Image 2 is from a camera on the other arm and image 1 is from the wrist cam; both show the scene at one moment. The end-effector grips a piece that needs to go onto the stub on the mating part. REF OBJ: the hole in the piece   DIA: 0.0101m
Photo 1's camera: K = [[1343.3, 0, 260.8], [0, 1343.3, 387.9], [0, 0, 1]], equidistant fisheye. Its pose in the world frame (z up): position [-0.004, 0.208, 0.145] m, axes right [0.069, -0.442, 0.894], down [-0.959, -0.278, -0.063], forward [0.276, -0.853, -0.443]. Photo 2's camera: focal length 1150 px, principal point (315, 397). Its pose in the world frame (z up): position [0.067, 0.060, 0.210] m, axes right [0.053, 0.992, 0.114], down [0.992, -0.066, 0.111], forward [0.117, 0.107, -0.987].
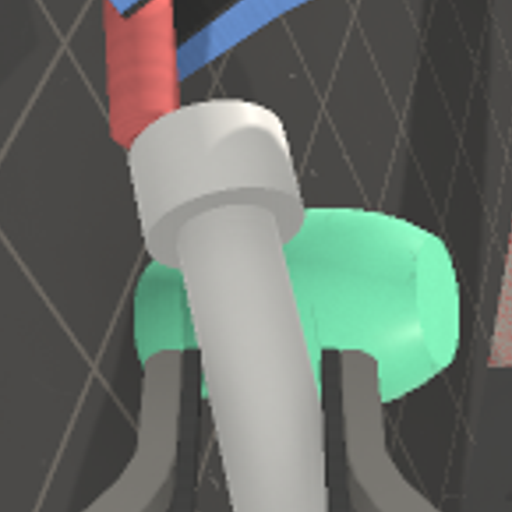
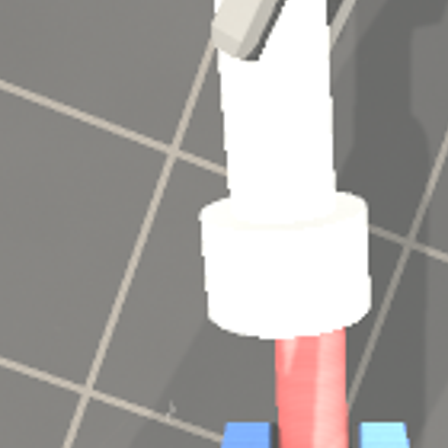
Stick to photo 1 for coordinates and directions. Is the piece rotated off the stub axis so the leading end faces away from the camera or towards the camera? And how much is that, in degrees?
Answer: away, 1°
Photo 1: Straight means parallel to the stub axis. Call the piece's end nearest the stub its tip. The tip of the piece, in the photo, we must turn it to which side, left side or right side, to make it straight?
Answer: right
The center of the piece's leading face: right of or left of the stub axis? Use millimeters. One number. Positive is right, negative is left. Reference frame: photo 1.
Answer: 7.5
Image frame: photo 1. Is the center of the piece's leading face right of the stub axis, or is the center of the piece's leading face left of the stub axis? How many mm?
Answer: right, 7.5 mm
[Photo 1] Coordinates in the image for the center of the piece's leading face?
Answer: (205, 145)
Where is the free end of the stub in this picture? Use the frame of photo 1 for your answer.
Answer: (147, 143)
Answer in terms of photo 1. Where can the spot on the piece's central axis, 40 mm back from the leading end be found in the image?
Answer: (271, 431)
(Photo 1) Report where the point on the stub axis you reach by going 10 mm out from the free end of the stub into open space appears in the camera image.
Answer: (152, 210)
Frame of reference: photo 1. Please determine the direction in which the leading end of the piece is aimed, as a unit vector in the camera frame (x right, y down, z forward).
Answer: [-0.21, -0.91, 0.36]
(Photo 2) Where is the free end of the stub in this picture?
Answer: (308, 305)
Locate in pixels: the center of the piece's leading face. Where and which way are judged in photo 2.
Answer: (289, 309)
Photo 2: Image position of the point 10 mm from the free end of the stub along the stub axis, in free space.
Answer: (306, 230)
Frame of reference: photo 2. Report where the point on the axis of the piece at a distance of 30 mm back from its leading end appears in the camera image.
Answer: (274, 64)
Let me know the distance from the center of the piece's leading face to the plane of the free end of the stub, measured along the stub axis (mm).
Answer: 1.2 mm
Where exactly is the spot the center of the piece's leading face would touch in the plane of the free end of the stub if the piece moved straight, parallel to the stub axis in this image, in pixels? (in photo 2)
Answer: (290, 318)
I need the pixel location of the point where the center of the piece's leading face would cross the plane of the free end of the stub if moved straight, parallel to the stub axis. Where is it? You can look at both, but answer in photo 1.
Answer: (205, 137)
